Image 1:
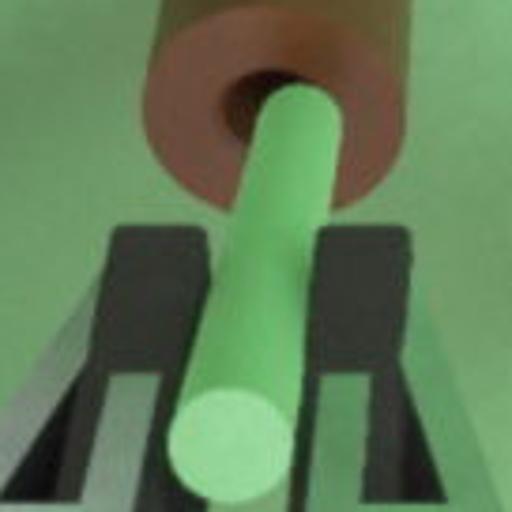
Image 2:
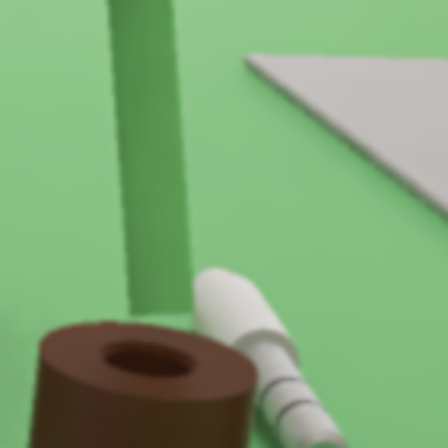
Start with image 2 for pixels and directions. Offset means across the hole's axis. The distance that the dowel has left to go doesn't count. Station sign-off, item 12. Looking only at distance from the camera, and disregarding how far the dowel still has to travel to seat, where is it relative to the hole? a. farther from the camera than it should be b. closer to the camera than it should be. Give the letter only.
a

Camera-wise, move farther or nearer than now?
Nearer

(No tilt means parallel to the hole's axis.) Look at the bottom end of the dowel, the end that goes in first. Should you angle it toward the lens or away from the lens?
away

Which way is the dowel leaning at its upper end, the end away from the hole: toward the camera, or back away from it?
Back away from it

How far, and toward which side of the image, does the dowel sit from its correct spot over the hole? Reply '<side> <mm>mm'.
right 0.9mm

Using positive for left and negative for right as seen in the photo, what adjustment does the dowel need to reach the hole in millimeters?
+0.9 mm

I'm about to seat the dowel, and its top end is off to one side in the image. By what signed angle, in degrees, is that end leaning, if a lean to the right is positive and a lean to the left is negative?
-11°
